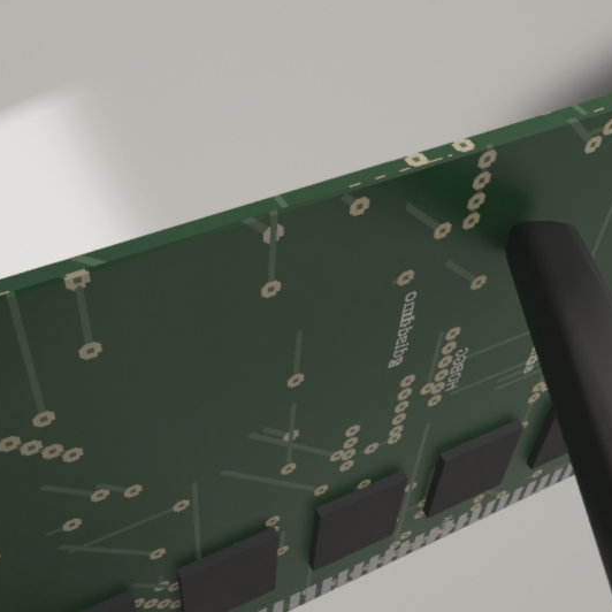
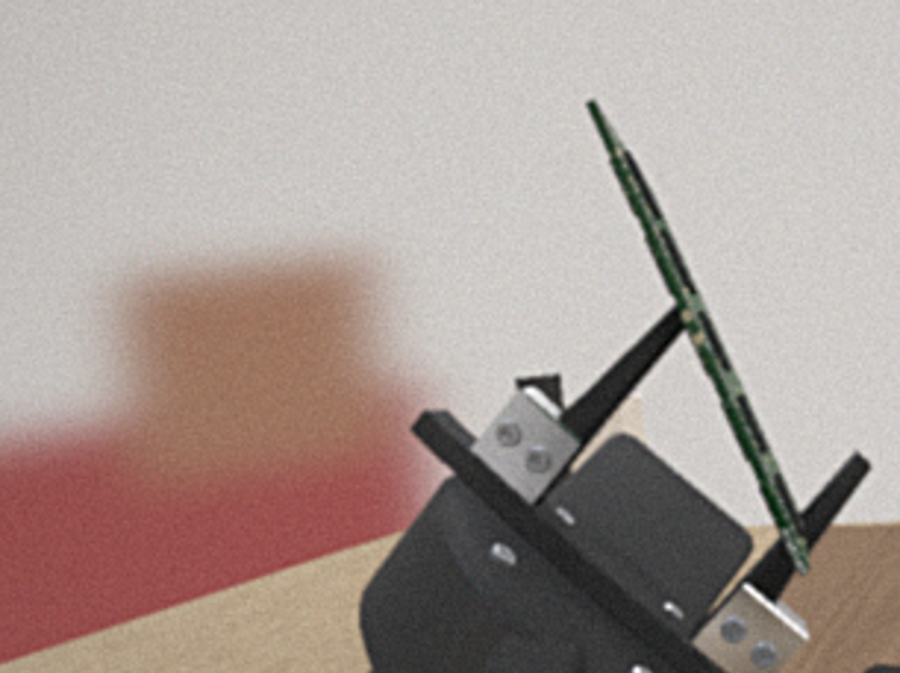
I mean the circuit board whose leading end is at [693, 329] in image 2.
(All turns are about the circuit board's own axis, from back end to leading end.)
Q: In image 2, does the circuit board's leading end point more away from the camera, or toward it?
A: toward
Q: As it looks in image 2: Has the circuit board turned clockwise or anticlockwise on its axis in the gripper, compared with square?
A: clockwise
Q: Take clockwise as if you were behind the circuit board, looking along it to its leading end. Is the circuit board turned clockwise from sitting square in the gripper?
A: no
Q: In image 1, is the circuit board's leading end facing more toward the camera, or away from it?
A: away
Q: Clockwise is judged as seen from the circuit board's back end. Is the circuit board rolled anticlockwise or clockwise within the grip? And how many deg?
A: 24.6 degrees anticlockwise
